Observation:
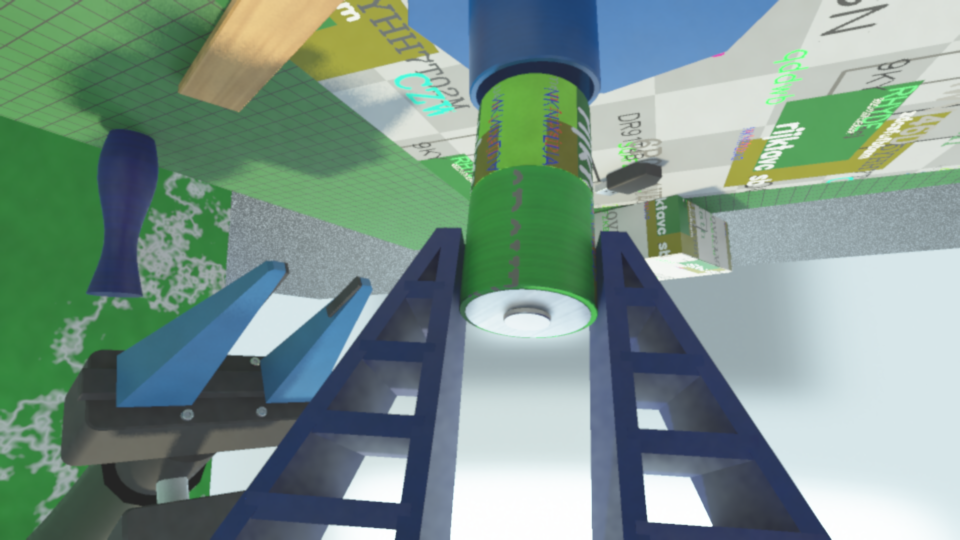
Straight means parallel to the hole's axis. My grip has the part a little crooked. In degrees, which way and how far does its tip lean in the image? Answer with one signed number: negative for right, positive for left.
-3°

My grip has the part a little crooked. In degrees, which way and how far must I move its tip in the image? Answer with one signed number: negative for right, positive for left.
3°

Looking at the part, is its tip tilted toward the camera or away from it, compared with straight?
away

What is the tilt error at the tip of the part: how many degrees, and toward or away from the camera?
18° away from the camera

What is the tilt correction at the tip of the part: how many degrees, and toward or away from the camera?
18° toward the camera
